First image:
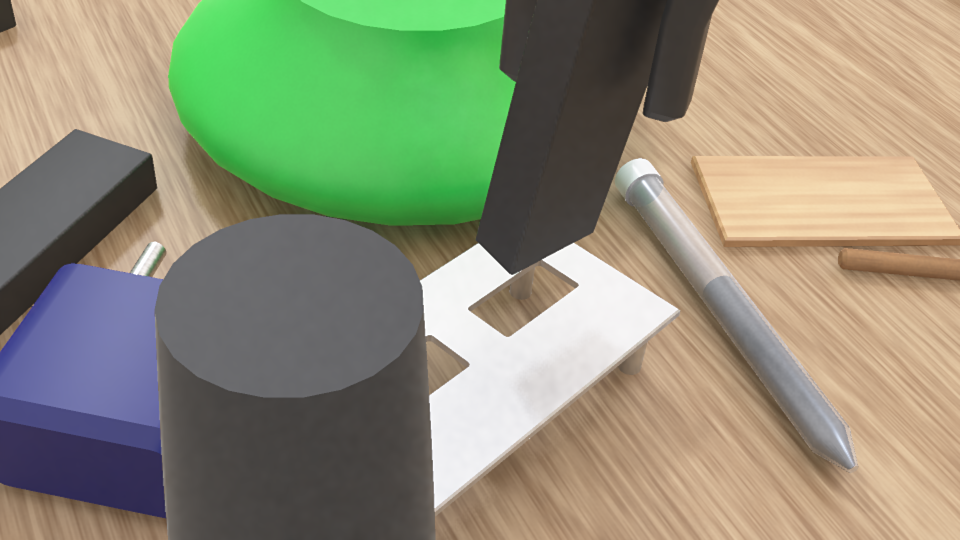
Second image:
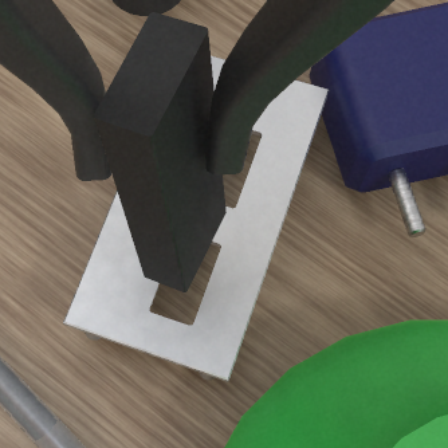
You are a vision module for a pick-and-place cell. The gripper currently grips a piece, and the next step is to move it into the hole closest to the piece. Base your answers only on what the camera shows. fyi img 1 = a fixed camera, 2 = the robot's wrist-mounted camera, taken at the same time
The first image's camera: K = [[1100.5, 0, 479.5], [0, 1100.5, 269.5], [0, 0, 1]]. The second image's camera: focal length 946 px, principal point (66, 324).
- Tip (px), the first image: (535, 235)
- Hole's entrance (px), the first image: (524, 296)
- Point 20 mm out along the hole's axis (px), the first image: (534, 221)
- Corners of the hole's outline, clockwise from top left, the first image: (465, 308), (539, 258), (580, 284), (507, 338)
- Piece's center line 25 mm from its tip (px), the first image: (566, 137)
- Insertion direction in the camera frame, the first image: [-0.07, 0.74, 0.67]
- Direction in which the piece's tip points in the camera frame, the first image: [-0.18, 0.66, 0.73]
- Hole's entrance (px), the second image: (185, 277)
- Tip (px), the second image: (185, 243)
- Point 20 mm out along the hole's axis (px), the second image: (190, 246)
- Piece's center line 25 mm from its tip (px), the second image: (174, 190)
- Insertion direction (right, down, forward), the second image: [0.07, 0.31, 0.95]
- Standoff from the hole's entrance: 18.0 mm
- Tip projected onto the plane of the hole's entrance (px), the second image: (181, 272)
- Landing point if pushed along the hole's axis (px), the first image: (526, 302)
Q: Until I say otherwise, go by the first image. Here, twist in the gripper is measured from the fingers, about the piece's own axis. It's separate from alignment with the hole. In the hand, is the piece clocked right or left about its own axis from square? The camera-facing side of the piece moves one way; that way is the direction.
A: Left
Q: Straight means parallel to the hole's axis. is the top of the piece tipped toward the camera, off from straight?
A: yes
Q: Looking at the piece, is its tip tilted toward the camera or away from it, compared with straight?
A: away
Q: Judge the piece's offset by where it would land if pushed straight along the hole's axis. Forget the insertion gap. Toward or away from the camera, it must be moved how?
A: Away from the camera
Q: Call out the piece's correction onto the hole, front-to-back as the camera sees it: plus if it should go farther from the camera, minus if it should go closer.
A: +1.7 mm
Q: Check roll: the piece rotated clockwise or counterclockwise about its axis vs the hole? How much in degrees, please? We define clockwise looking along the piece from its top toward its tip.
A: 6° clockwise
